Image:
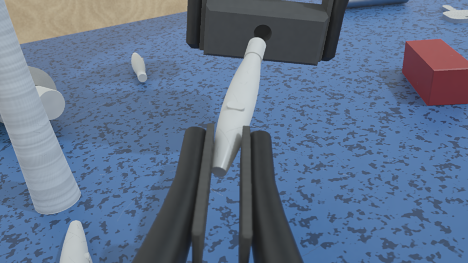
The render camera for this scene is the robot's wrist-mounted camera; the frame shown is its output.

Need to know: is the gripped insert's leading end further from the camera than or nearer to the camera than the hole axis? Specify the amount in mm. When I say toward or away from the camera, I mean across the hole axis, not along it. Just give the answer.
0.4 mm nearer
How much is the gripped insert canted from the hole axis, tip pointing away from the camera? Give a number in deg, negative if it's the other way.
-10.7
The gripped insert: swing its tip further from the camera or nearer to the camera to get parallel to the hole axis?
Further
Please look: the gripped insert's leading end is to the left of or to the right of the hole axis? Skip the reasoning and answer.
Left
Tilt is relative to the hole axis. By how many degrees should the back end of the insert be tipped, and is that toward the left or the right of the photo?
12.2°, toward the right.
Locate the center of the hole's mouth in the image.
(262, 33)
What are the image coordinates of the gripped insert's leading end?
(257, 44)
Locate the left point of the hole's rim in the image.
(253, 34)
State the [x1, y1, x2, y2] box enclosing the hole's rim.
[253, 24, 271, 42]
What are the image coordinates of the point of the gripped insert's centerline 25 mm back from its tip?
(242, 95)
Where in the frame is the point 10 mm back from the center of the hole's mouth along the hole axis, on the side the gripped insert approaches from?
(263, 44)
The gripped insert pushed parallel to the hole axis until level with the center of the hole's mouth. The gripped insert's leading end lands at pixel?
(256, 33)
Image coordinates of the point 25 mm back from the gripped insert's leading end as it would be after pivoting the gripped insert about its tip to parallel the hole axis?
(259, 80)
